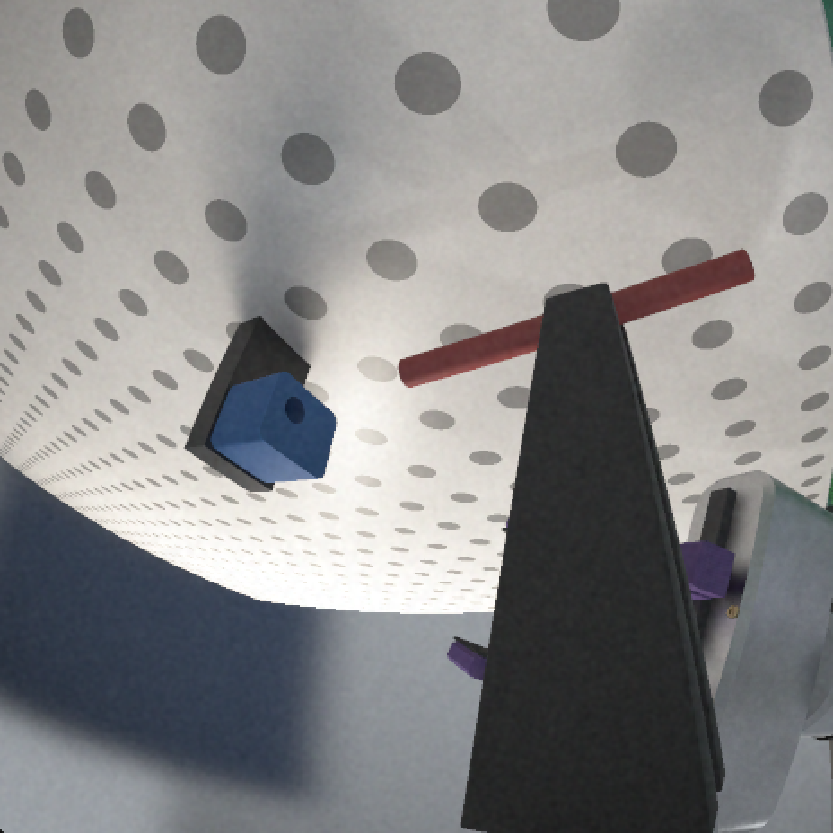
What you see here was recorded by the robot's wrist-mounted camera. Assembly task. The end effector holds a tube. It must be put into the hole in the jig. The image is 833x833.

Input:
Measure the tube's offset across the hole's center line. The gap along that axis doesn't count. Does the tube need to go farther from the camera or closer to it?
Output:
Closer to the camera, by 3 mm.
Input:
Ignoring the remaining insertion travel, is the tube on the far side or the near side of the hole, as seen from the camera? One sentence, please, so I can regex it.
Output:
It is on the far side.
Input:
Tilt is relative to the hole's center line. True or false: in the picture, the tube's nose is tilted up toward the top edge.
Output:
False
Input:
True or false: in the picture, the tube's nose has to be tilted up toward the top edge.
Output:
True
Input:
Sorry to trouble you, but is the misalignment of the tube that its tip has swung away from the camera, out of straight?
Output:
No
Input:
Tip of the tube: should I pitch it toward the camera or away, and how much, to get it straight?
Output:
Away, 2.9°
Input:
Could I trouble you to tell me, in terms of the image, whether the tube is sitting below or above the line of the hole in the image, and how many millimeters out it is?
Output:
Above, 3 mm
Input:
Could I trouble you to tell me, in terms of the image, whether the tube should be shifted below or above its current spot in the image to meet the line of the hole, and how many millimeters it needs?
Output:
Below, 3 mm
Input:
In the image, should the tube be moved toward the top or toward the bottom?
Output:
Bottom
